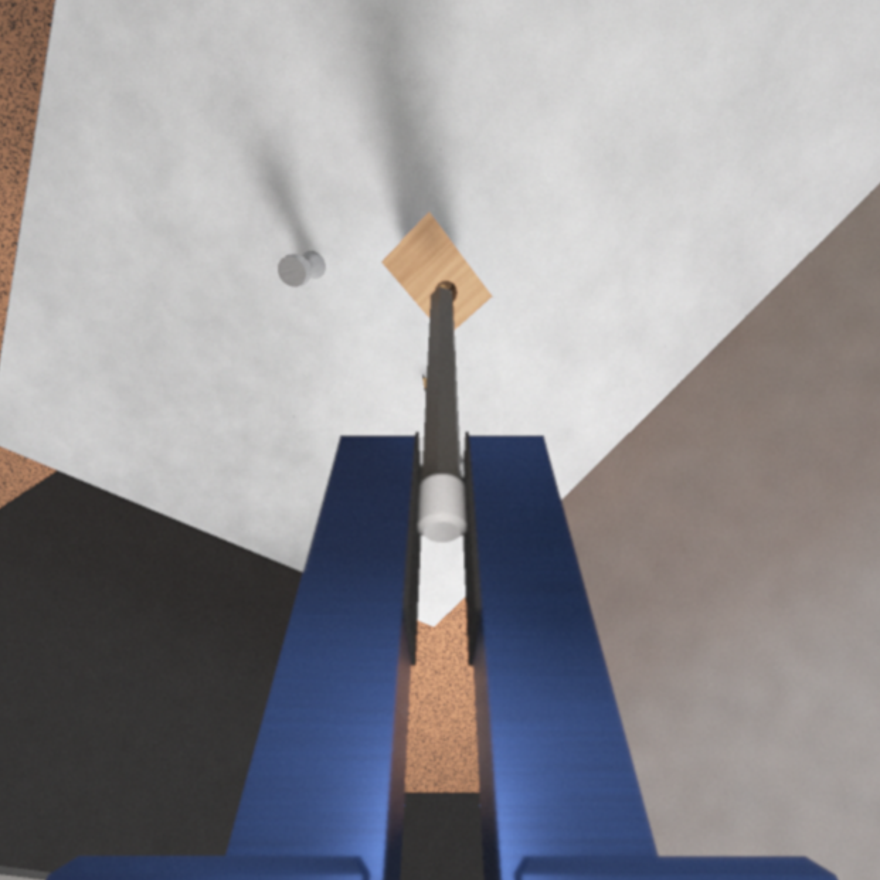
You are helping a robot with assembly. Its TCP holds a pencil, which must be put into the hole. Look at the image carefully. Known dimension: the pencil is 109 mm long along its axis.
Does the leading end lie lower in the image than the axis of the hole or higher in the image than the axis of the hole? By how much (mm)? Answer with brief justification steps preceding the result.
Leading end at (442, 284), hole at (445, 293)
Gap along the axis ≈ 6.3 mm
Pushed straight in, it lands at (441, 282)
Its miss has a component of 10.2 px toward the top of the picture
Scale that way ≈ 2.83 px/mm
Offset = 10.2 / 2.83 = 3.6 mm
=> 3.6 mm higher
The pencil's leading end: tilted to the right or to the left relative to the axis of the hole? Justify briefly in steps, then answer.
Leading end at (442, 284)
50 mm back along its center line: (442, 355)
If it were straight, that would be at (449, 308)
The difference has a component of 6.9 px to the left
At about 3.72 px/mm, that's 6.9 / 3.72 = 1.9 mm
Its back end leans asin(1.9 / 50) = 2° that way, so its leading end points to the right
=> right
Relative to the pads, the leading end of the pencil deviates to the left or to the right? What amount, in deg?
0 degrees
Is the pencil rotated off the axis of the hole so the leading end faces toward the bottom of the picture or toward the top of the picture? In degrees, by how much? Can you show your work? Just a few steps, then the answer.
Leading end at (442, 284)
50 mm back along its center line: (442, 355)
If it were straight, that would be at (449, 308)
The difference has a component of 49.2 px toward the bottom of the picture
At about 3.82 px/mm, that's 49.2 / 3.82 = 12.9 mm
Its back end leans asin(12.9 / 50) = 15° that way, so its leading end points toward the top of the picture
=> 15 degrees up
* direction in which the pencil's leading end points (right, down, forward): [0.00, -0.71, 0.70]
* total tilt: 15 degrees
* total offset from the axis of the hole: 4.0 mm
